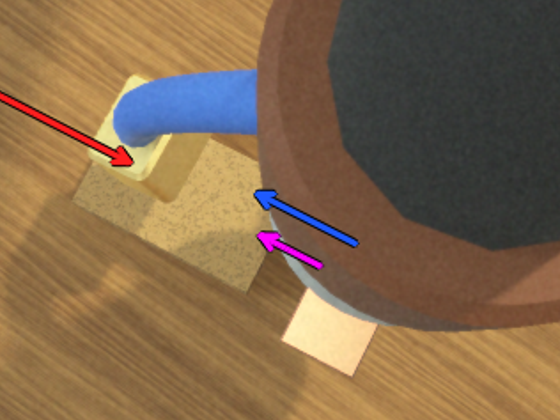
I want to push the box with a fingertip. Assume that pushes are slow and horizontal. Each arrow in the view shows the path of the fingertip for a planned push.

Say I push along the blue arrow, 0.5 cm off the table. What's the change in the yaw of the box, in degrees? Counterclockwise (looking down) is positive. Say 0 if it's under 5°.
7

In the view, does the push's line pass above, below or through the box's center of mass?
Above it

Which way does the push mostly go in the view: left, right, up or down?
left

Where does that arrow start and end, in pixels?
From (355, 243) to (257, 193)
